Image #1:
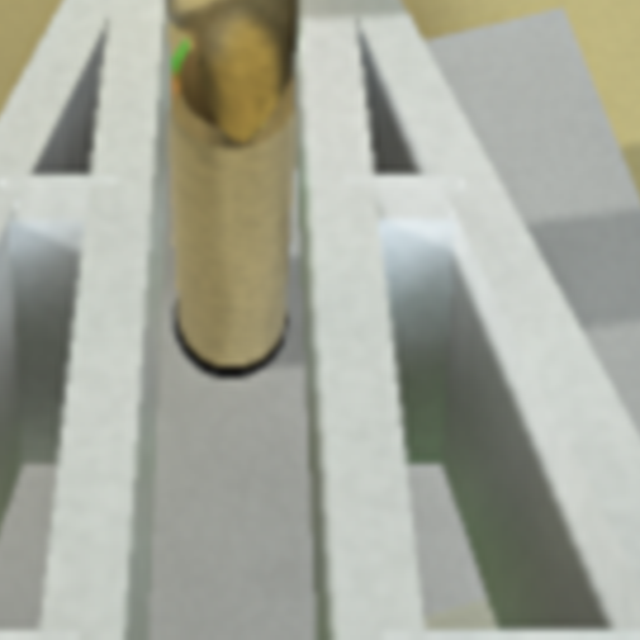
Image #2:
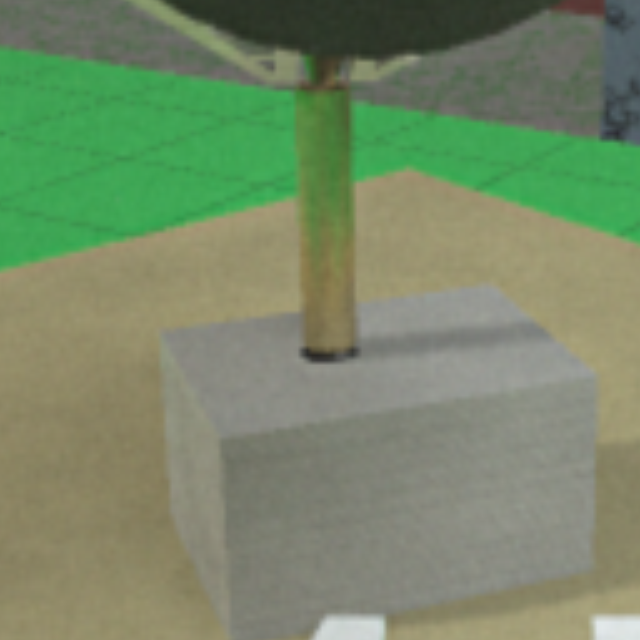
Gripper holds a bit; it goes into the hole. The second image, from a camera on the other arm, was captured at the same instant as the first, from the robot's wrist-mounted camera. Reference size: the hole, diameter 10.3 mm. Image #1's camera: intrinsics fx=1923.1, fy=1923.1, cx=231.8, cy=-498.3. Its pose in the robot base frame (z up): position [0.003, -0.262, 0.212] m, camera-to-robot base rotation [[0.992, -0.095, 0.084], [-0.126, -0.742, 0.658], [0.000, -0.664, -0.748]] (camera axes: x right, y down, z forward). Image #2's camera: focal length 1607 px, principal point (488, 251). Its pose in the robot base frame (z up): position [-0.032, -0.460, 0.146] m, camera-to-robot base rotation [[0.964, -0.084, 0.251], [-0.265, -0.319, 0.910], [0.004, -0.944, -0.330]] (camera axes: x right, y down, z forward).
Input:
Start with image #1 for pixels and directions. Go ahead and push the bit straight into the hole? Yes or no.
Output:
Yes. It's lined up and straight, so slide it straight in.

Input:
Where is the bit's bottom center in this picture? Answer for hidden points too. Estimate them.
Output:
(231, 313)

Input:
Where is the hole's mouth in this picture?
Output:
(230, 318)

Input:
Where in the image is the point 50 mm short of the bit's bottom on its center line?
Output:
(232, 56)

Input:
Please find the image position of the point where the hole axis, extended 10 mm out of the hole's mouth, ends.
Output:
(230, 277)

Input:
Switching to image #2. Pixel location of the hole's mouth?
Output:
(329, 352)

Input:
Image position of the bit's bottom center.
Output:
(330, 346)

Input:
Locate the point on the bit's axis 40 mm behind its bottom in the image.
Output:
(323, 120)

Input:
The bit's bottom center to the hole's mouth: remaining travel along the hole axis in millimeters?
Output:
1.1 mm

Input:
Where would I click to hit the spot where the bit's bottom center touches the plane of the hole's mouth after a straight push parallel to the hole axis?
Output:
(330, 352)

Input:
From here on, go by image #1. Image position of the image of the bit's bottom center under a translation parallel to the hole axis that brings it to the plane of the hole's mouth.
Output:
(231, 317)
